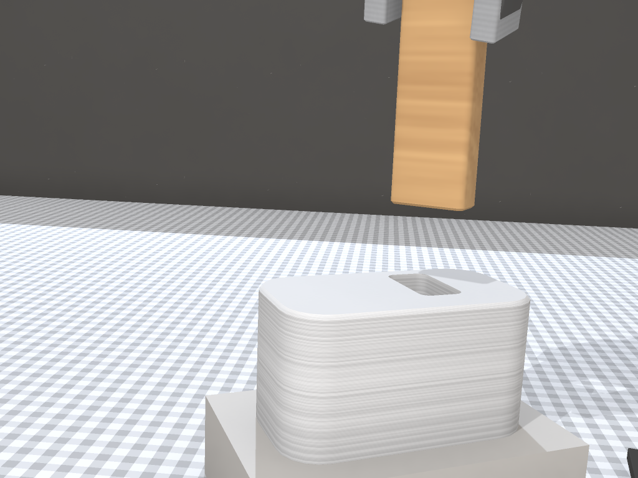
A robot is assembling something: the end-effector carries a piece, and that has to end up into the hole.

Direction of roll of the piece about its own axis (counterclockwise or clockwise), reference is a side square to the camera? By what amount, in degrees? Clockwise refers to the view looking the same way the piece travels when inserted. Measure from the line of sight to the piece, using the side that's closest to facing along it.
Clockwise, 21°
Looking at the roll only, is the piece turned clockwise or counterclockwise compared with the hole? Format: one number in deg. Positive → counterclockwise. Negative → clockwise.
39
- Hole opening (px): (423, 283)
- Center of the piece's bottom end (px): (432, 205)
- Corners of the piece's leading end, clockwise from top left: (391, 203), (405, 199), (472, 207), (461, 211)
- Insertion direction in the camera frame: [-0.04, 0.98, 0.19]
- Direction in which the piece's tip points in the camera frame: [-0.04, 0.98, 0.19]
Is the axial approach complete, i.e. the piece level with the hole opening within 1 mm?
No
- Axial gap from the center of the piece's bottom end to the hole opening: 25.0 mm
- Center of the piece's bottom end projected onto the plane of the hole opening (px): (426, 284)
